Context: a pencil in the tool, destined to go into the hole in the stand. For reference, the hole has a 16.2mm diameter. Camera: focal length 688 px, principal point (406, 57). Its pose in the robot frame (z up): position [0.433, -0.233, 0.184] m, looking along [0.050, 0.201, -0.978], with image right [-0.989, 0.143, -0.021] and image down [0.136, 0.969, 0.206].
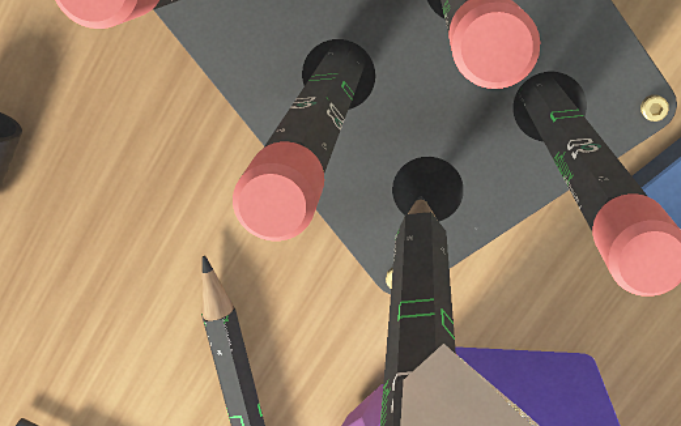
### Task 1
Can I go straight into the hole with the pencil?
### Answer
Yes. It's lined up and straight, so guide it straight in.
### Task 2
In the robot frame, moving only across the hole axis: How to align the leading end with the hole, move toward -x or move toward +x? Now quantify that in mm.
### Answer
-x, 1.8 mm
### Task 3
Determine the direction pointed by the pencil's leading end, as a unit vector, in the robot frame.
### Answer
[0.00, 0.00, -1.00]
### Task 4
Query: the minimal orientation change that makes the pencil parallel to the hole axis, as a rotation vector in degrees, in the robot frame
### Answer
[0, 0, 0]
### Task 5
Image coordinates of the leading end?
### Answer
(420, 197)
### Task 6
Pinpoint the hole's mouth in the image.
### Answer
(427, 190)
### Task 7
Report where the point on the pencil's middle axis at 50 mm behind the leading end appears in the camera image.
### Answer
(420, 329)
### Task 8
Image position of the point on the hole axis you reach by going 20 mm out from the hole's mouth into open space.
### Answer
(428, 230)
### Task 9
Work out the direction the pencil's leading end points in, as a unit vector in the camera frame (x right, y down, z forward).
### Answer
[0.02, -0.21, 0.98]
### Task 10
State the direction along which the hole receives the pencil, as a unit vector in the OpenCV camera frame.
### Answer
[0.02, -0.21, 0.98]
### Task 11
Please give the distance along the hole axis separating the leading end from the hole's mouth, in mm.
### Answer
1.4 mm
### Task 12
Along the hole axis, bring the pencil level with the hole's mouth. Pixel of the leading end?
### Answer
(420, 195)
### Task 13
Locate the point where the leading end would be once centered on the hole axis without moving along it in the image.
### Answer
(427, 192)
